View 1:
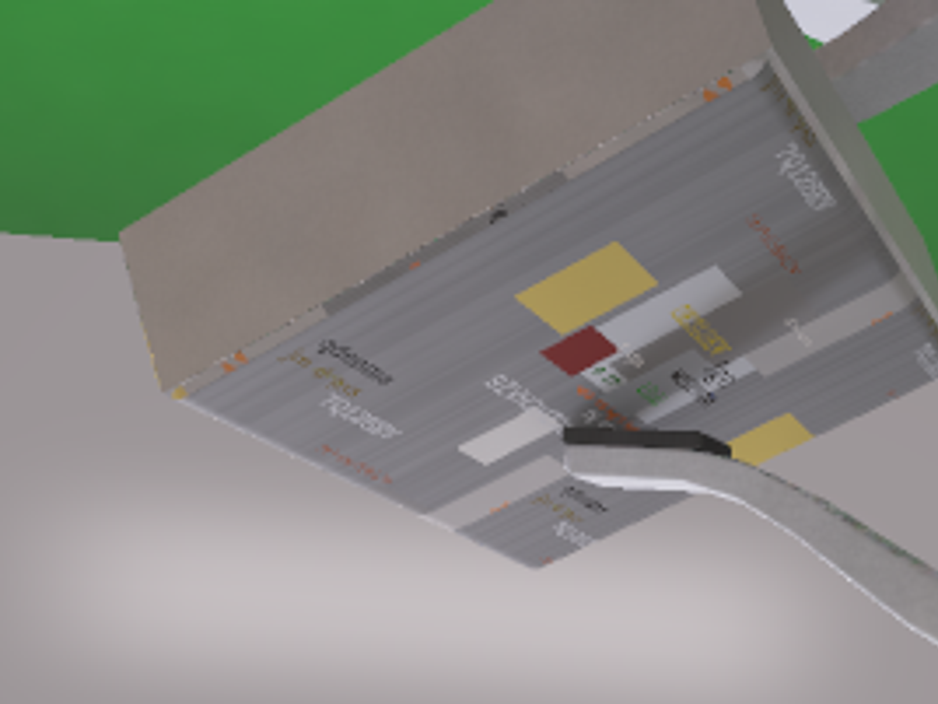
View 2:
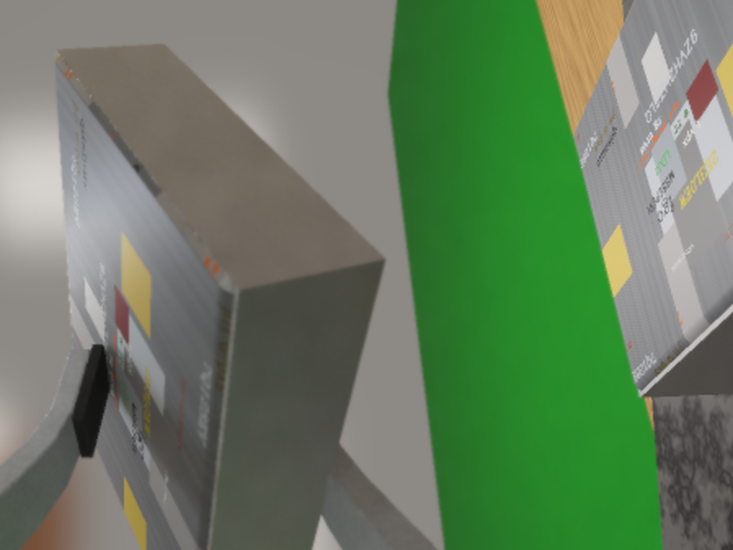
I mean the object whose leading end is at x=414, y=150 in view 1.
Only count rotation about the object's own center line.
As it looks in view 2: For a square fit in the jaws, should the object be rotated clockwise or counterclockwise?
clockwise
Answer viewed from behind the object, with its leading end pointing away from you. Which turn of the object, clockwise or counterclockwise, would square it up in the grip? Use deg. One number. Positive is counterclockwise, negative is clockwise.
28
